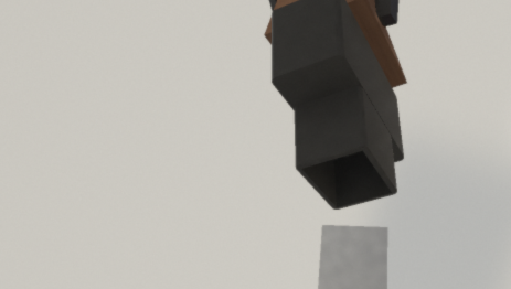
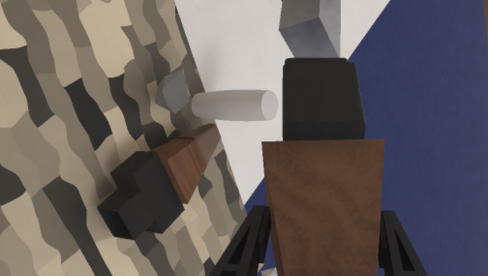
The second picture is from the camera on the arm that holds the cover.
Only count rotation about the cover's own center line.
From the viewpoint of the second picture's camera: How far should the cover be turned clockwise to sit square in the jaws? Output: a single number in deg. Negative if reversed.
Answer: 0
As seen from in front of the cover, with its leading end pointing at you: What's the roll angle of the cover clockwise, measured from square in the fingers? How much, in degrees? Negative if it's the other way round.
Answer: 0
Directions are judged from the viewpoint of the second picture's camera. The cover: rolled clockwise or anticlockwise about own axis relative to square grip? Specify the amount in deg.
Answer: 0°
